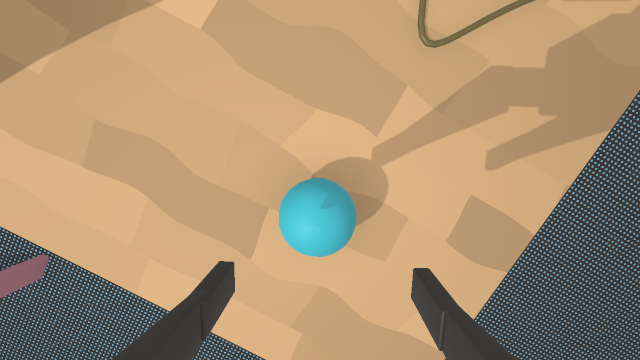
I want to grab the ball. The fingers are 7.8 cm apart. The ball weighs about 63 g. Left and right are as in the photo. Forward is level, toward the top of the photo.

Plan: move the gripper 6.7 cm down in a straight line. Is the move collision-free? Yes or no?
Yes
